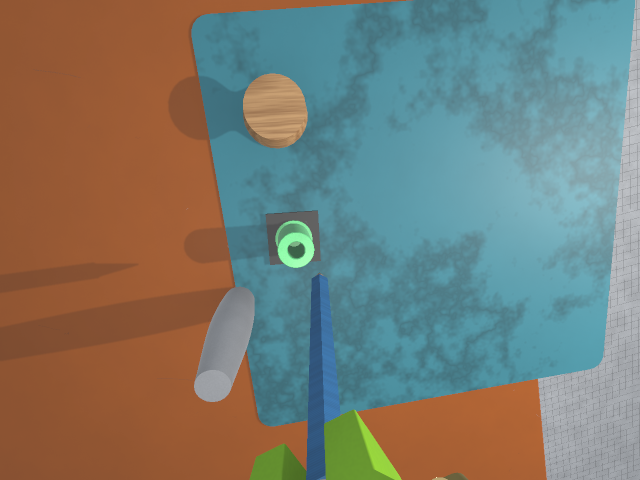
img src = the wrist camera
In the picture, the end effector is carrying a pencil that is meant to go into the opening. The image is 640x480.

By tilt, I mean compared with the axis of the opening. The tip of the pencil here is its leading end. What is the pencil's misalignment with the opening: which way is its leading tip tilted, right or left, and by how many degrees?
Right, 6 degrees
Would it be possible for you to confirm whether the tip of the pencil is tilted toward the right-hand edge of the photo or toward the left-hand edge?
It is tilted toward the right-hand edge.
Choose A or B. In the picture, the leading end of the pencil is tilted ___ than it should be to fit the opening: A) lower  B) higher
B
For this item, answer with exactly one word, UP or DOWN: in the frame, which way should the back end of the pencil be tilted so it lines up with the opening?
UP
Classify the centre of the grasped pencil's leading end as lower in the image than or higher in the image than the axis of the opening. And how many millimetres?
lower, 6 mm
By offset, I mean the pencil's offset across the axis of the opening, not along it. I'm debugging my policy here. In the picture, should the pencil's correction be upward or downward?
Upward
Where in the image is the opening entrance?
[296, 250]
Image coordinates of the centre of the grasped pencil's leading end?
[319, 273]
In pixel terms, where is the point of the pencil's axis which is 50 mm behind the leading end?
[320, 314]
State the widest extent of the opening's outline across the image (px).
17 px
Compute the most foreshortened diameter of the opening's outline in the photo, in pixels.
17 px
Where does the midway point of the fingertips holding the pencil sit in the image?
[329, 468]
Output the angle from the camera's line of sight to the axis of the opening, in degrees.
14°
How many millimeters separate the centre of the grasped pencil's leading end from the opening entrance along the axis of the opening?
Unclear when looking along the axis: about 12 to 35 mm. A look from the side would settle it.
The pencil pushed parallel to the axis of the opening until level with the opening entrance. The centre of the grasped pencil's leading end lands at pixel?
[314, 258]
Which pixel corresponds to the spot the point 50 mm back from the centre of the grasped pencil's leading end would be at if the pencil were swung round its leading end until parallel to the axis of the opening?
[331, 308]
